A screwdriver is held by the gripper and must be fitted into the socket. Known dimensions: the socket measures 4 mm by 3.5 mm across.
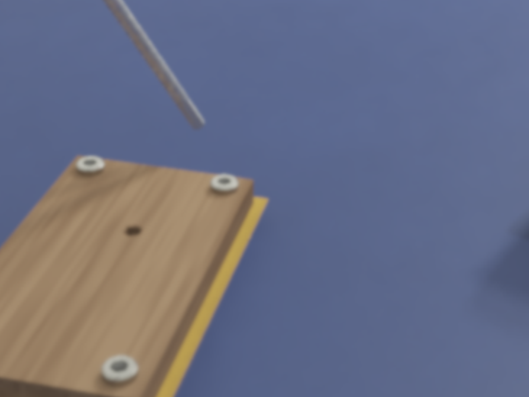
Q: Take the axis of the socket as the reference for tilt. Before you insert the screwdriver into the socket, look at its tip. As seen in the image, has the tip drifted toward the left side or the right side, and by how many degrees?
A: The right side, 23.7 degrees
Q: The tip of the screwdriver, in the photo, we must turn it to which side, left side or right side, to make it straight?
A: left
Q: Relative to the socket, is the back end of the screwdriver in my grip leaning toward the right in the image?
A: No
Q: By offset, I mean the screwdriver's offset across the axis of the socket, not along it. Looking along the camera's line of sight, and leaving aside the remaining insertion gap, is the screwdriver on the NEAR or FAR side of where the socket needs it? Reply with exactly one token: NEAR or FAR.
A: FAR
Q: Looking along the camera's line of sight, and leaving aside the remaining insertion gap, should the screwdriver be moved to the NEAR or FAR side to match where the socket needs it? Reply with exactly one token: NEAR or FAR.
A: NEAR
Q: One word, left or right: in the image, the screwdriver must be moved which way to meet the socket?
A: left
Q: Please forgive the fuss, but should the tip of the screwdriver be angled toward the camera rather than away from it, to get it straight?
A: Yes
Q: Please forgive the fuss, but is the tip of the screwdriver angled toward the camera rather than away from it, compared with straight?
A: No
